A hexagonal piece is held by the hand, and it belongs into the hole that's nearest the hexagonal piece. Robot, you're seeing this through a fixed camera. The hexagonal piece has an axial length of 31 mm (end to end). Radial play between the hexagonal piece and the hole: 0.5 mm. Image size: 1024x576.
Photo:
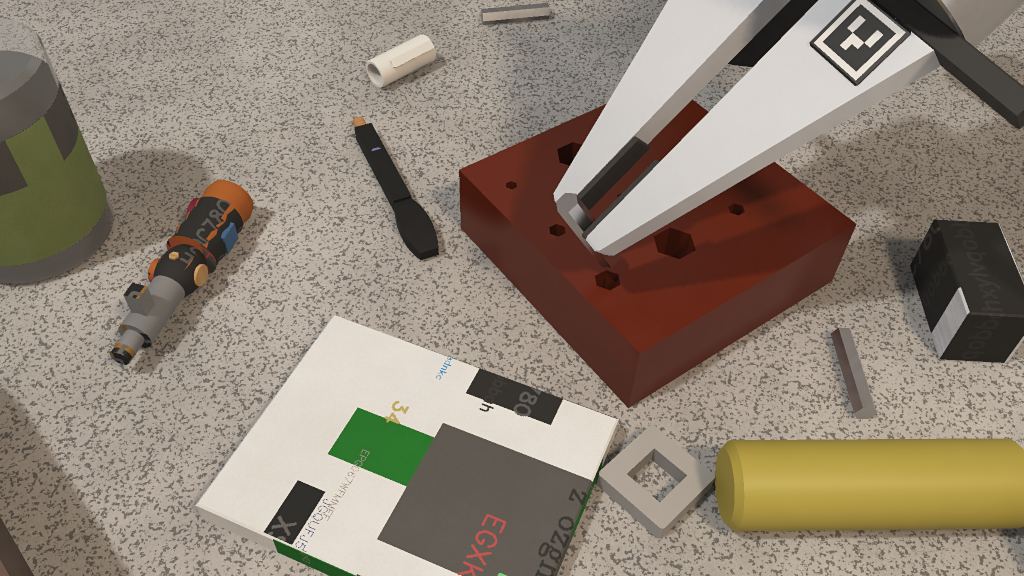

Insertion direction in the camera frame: [-0.02, 0.65, 0.76]
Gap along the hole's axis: 6.9 mm
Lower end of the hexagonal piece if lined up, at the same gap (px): (610, 264)
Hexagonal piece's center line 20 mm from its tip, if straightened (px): (616, 210)
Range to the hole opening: 28.1 cm

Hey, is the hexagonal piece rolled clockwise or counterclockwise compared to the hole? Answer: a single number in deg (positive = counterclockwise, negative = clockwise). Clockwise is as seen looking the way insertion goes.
-2

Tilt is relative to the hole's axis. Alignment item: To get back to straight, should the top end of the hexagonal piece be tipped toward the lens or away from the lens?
The top end should be tipped 14° away from the lens.

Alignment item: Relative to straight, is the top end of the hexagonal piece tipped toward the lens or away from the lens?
The top end is tipped 14° toward the lens.
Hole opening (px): (607, 279)

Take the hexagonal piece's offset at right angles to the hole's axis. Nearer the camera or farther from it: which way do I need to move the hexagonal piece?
Nearer the camera.
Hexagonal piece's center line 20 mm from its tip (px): (582, 223)
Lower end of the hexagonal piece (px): (609, 258)
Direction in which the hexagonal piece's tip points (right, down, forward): [0.46, 0.47, 0.75]
